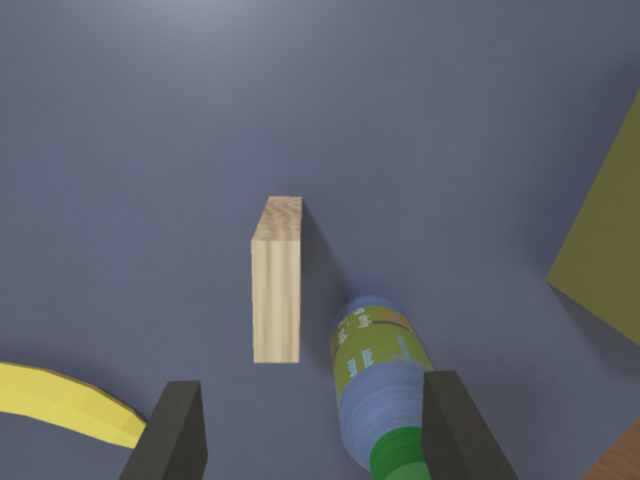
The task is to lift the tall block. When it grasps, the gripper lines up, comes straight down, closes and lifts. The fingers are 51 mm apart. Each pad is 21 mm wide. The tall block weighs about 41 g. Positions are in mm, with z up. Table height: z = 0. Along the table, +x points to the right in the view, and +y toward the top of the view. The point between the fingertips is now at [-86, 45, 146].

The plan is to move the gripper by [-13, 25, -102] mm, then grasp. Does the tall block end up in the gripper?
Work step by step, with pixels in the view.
Open fingertips: [219, 217] and [336, 213]
Their height above the table: 44 mm
Way in: clear.
The fingers overlap it by 43 mm from their tips.
Width at the pads: 16 mm
Once gripped, the pads press on it head-on.
Weight: about 41 g
Center of mass: [281, 265], 20 mm horizontally from the middle of where it's gripped
The pads can hold that.
Answer: Yes
